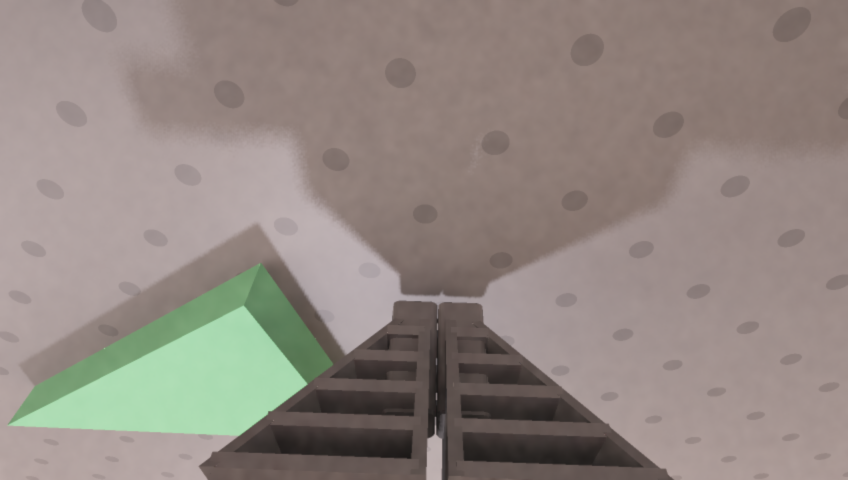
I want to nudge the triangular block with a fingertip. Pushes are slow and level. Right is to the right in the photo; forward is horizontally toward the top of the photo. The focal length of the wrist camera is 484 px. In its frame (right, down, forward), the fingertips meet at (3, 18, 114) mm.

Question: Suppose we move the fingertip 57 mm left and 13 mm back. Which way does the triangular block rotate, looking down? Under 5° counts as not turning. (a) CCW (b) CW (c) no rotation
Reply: a
